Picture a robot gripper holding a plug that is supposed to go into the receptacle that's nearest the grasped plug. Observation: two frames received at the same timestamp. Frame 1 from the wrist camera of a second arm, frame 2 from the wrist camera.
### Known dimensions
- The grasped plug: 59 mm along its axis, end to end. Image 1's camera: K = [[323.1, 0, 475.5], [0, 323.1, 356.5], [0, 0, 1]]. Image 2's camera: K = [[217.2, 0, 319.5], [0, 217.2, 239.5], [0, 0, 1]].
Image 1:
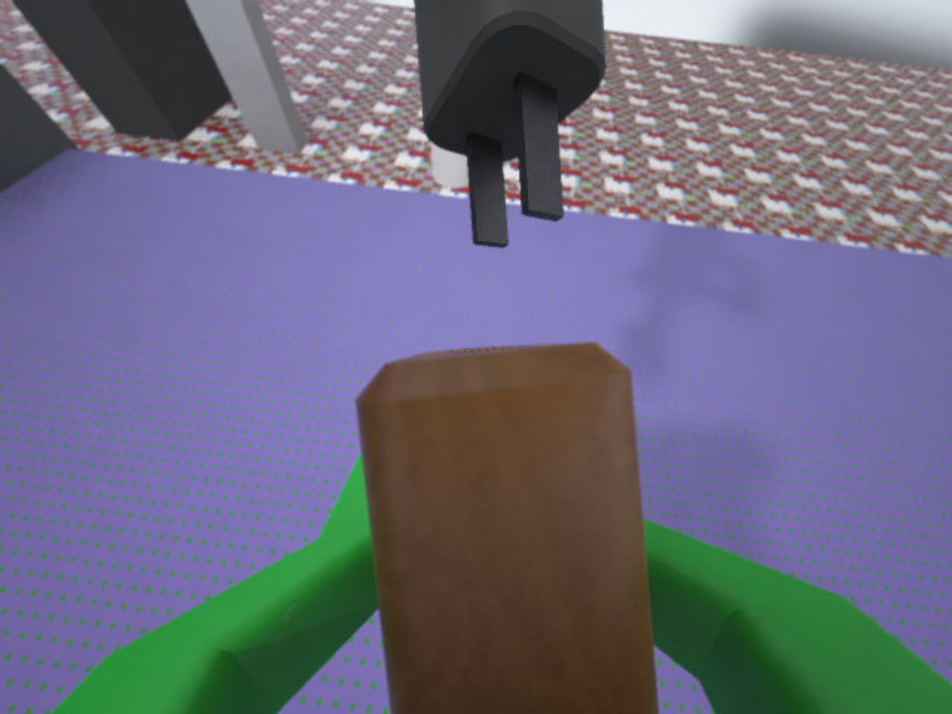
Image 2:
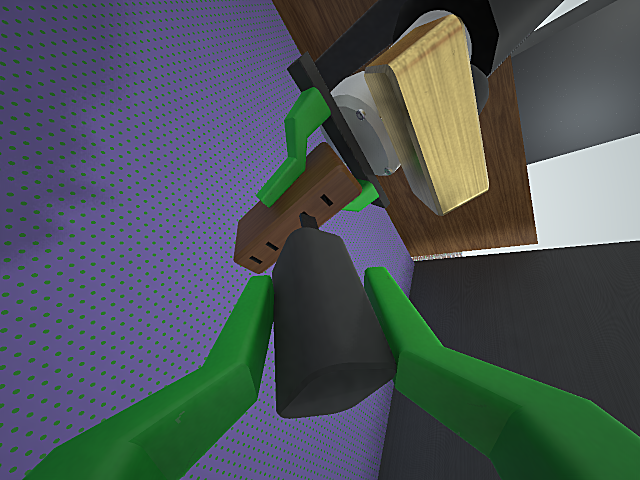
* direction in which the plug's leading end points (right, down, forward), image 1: [0.07, 1.00, 0.03]
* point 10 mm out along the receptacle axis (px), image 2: [321, 220]

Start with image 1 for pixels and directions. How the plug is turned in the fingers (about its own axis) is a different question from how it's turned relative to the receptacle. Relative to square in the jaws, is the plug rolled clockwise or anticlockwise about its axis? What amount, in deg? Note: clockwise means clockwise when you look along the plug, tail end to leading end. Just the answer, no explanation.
28 degrees clockwise
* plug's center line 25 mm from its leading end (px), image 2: [310, 273]
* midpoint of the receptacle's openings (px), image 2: [316, 208]

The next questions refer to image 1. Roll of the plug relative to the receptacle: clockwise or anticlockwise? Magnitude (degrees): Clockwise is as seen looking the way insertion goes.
25 degrees anticlockwise

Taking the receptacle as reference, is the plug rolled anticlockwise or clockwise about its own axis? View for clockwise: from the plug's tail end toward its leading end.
anticlockwise
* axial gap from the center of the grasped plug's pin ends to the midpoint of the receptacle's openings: 17.0 mm
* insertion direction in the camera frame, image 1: [0.10, 0.99, 0.04]
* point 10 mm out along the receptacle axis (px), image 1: [470, 274]

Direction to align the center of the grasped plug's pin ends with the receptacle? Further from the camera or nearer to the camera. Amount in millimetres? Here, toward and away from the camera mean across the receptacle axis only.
7.7 mm nearer
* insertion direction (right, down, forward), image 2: [-0.21, -0.63, 0.75]
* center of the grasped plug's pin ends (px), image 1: [514, 233]
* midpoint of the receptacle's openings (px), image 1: [477, 350]

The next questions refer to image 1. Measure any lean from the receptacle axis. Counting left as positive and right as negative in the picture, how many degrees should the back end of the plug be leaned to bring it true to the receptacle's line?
2°

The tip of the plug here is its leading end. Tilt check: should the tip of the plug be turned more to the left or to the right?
right
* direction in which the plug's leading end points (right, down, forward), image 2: [-0.19, -0.62, 0.76]
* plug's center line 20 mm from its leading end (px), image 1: [505, 99]
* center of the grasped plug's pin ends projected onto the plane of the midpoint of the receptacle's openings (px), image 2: [295, 207]
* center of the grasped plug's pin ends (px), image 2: [300, 228]
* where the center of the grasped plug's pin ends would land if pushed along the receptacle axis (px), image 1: [524, 344]

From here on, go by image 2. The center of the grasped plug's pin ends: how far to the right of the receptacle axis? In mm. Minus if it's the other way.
-9.3
